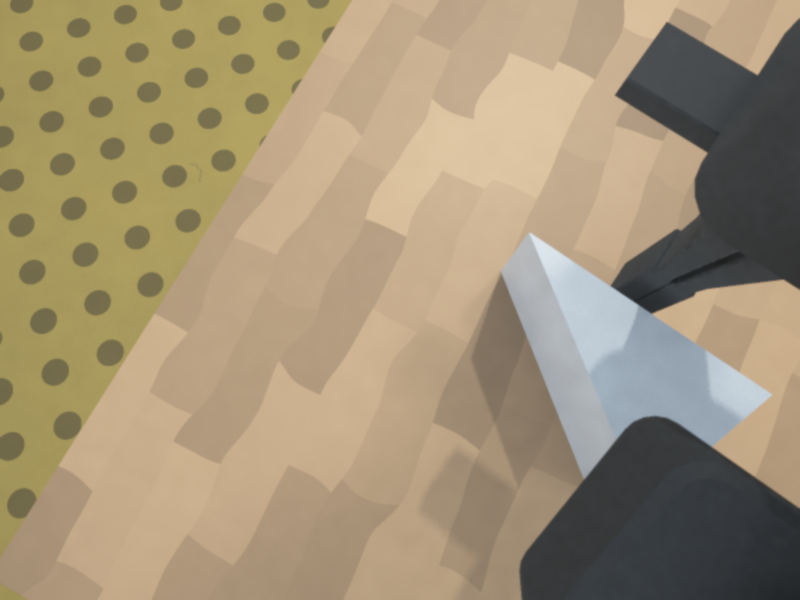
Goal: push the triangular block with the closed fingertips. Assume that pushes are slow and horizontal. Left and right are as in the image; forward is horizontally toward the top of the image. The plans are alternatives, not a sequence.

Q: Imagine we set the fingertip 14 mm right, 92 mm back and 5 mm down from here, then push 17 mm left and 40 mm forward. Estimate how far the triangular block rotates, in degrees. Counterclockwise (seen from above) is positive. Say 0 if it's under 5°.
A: 0

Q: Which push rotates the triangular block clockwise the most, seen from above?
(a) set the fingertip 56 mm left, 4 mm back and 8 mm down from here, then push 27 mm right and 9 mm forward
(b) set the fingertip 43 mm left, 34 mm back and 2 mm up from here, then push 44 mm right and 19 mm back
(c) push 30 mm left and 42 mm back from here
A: (a)

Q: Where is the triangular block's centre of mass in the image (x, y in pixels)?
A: [615, 378]

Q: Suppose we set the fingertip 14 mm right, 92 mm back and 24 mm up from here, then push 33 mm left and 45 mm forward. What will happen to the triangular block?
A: It slides, and turns clockwise by about 20° (seen from above).

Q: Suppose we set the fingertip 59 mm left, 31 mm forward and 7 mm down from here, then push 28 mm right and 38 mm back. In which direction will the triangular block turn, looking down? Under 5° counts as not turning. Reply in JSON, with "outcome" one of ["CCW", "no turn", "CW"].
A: {"outcome": "no turn"}

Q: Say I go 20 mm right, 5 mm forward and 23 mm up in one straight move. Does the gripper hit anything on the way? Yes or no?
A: No
